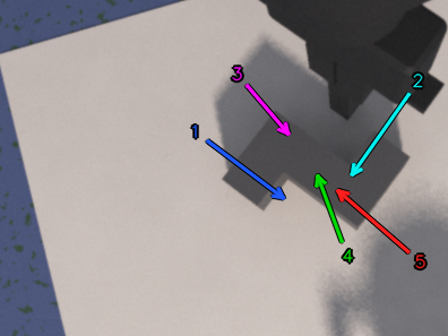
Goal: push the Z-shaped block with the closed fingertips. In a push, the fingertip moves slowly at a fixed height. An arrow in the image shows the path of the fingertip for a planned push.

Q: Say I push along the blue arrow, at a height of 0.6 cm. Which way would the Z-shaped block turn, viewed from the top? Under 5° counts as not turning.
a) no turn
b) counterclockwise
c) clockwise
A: b
